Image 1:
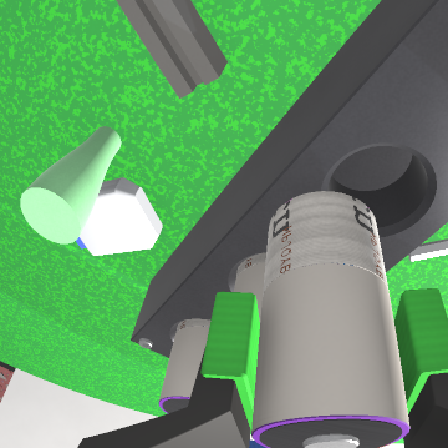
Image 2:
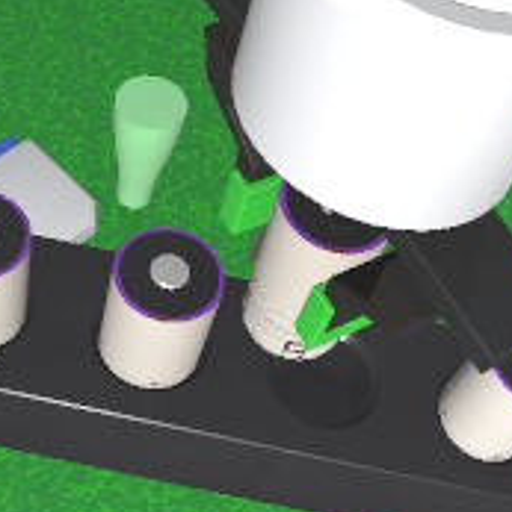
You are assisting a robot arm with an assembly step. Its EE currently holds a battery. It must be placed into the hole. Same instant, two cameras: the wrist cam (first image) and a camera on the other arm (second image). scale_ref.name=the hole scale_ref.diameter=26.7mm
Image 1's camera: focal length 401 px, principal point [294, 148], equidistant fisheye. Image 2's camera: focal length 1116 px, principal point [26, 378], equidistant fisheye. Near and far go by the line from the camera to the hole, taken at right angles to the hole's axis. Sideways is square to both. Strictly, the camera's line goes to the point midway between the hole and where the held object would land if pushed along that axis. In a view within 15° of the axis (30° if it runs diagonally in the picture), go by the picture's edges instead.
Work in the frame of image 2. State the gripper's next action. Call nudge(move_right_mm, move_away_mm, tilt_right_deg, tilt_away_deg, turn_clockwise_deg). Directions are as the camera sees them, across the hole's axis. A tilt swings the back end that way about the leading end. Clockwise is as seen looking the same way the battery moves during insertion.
nudge(14.5, -5.2, 1, 2, 0)
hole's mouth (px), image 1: [379, 194]
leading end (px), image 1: [322, 231]
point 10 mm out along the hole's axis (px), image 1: [385, 219]
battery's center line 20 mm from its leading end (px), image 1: [325, 299]
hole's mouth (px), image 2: [325, 375]
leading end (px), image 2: [292, 314]
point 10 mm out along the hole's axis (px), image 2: [335, 356]
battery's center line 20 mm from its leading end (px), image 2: [309, 273]
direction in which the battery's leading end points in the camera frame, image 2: [0.01, 0.43, 0.90]
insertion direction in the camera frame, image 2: [-0.04, 0.45, 0.89]
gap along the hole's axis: 10 mm
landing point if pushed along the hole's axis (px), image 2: [283, 333]
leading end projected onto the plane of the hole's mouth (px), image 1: [321, 206]
